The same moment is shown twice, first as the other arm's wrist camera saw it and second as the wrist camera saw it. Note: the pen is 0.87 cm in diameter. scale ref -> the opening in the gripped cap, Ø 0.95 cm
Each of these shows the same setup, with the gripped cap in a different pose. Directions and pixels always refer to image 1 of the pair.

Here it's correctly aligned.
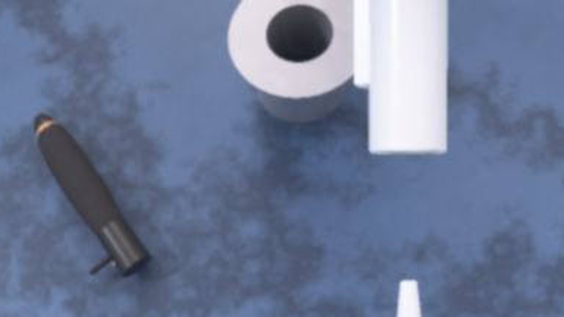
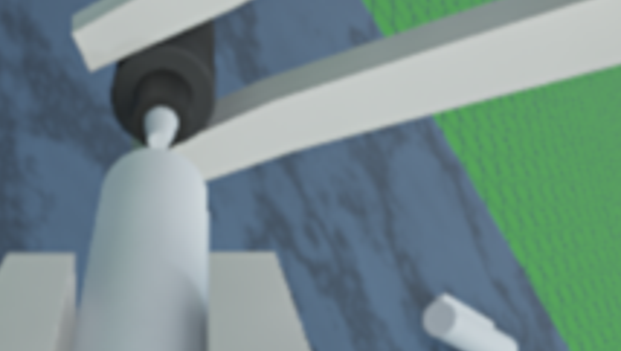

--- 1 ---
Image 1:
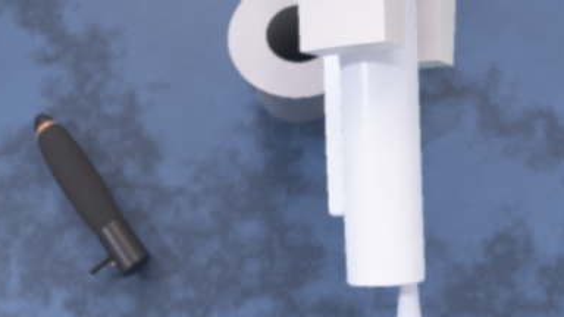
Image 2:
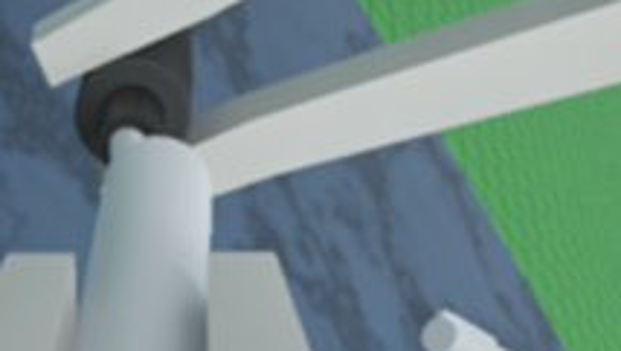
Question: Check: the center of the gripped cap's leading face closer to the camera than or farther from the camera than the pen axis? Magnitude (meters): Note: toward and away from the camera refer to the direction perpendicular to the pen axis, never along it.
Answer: 0.0025 m closer
